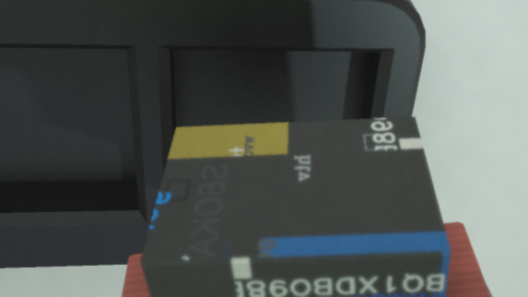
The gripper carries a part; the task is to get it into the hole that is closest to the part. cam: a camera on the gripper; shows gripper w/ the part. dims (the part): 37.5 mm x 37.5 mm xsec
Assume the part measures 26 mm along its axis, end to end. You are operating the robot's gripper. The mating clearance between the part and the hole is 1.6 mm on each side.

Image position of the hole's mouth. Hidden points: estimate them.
(272,141)

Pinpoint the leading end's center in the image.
(301,204)

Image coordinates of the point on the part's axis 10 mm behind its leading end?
(301,252)

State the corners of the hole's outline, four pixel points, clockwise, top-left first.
(168,55), (383,57), (358,212), (174,216)

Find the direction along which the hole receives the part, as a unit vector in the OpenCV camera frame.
[-0.10, -0.47, 0.88]

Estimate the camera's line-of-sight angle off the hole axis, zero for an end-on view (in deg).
39

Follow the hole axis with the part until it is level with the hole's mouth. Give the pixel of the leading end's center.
(291,131)

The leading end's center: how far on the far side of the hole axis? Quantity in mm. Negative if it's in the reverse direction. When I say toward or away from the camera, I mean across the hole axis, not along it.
-2

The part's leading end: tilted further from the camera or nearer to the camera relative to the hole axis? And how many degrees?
2° nearer

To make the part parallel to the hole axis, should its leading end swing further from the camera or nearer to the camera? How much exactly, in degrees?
2° further

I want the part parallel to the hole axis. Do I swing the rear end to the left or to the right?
right

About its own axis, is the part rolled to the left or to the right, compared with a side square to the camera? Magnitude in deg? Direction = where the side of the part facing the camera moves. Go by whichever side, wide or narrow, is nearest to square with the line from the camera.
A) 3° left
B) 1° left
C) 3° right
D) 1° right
A

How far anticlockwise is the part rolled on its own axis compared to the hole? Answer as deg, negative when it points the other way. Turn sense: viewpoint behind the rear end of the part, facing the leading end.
8

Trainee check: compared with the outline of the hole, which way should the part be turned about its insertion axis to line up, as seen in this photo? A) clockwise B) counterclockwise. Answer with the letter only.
A
